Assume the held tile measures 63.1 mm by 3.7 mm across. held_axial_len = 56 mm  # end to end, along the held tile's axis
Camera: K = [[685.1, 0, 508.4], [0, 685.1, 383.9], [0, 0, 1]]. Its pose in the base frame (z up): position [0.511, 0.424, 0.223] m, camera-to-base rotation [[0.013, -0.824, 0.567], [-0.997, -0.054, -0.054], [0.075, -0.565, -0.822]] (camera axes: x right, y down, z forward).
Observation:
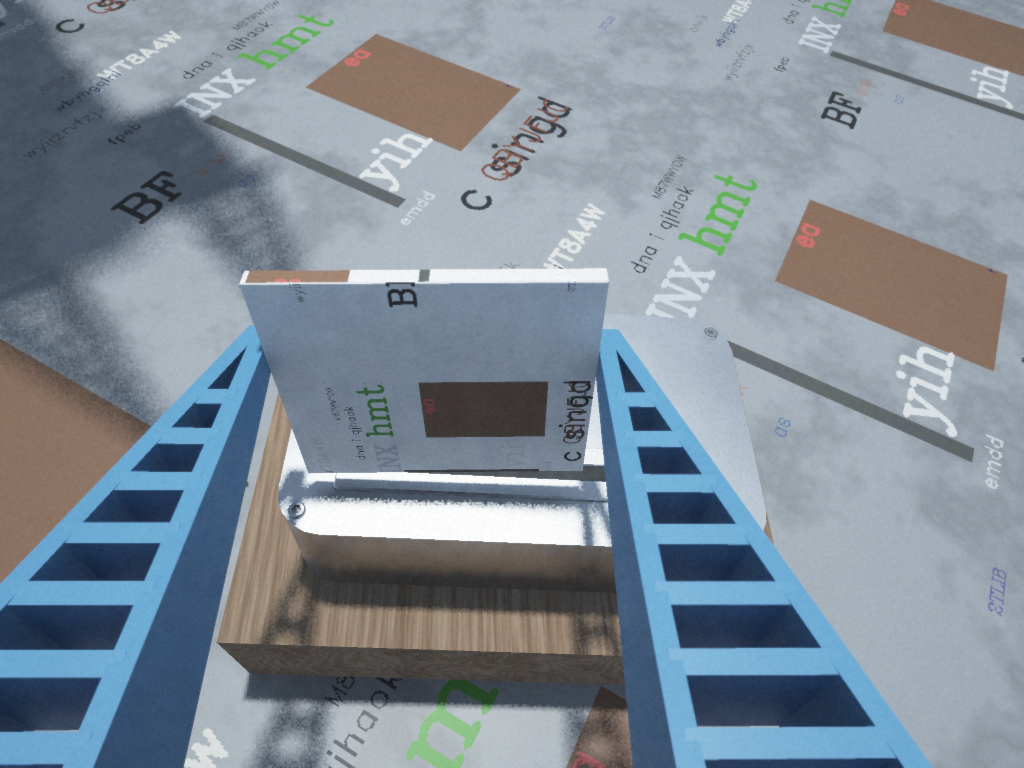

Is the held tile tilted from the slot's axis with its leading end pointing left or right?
Right
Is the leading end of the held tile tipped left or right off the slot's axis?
Right
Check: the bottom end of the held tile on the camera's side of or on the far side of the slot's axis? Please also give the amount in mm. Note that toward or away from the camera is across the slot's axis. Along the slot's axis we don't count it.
Camera's side, 4.6 mm
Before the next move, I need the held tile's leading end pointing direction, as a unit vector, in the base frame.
[-0.14, -0.07, -0.99]
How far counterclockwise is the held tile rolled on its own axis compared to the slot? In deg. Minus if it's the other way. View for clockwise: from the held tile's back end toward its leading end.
1
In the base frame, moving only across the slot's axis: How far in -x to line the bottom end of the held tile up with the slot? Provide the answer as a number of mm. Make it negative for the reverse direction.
-4.6
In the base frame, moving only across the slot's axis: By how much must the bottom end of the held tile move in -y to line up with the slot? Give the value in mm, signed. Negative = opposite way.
10.2
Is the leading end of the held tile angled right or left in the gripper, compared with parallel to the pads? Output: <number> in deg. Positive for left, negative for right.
-1
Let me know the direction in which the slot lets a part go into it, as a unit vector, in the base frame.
[0.00, 0.00, -1.00]
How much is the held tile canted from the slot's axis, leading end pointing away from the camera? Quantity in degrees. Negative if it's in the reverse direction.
-8
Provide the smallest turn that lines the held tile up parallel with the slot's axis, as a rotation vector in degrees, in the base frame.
[4, -8, 0]
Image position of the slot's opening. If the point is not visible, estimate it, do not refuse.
(488, 467)
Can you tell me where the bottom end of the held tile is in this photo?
(446, 466)
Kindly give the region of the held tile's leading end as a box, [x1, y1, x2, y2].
[308, 458, 582, 473]
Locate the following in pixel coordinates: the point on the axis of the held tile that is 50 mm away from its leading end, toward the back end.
(428, 300)
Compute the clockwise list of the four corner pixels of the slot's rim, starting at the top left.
(360, 454), (615, 466), (616, 481), (357, 469)
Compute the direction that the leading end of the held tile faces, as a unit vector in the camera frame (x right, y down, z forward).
[0.00, 0.68, 0.74]
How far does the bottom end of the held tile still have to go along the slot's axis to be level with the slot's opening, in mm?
8.6 mm
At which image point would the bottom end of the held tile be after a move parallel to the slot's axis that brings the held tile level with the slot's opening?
(446, 482)
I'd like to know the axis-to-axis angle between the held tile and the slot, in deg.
9 deg
